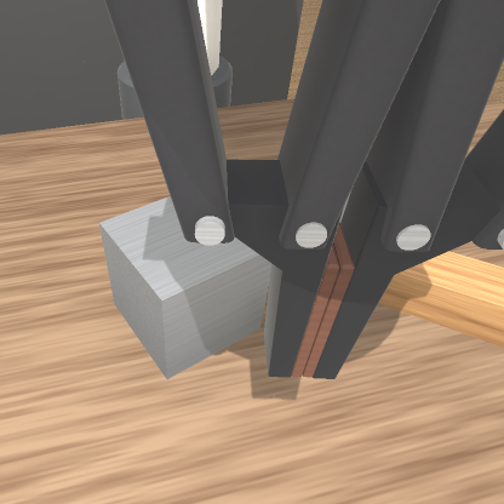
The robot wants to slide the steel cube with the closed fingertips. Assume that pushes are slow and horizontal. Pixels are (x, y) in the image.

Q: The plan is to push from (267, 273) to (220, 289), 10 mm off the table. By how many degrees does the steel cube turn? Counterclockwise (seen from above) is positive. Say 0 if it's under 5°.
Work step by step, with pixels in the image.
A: In the image, it goes mostly left.
The center of mass is at (184, 279). Projected to the push's height, it's at (185, 300).
The push's line passes through the center of mass.
Pushing left, through the center of mass, slides it with almost no turn.
Answer: 0
